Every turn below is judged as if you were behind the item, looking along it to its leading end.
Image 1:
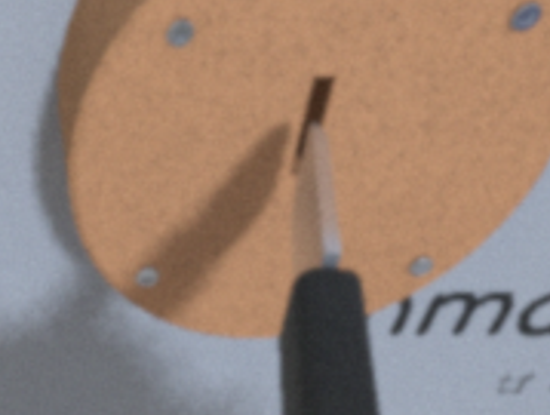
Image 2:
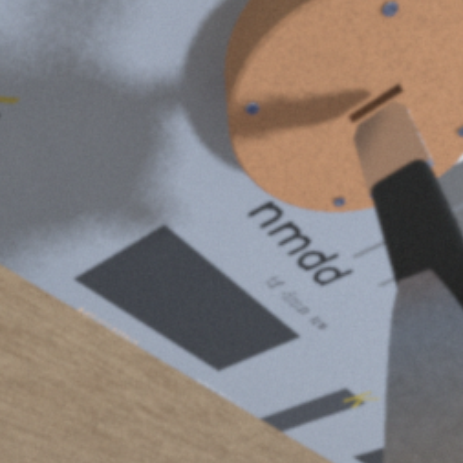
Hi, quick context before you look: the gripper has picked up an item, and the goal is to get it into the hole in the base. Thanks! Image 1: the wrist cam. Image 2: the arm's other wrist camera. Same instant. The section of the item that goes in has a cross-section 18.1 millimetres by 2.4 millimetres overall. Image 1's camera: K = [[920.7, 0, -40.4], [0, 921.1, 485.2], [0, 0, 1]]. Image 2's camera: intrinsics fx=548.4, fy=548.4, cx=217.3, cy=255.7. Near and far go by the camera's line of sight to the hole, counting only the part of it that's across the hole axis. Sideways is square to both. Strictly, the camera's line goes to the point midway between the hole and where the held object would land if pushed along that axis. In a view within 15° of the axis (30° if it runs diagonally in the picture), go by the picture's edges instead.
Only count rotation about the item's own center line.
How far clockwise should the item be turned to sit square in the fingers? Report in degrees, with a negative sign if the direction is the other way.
+6

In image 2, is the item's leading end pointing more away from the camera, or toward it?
Away
